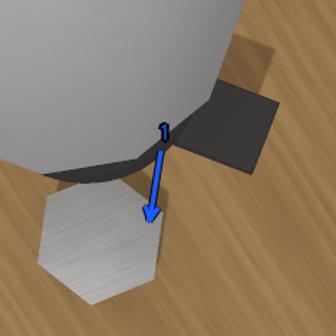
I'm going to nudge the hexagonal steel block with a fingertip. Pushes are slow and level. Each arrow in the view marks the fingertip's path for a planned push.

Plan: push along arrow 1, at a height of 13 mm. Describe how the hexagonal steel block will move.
It slides, and turns clockwise by about 20° (seen from above).
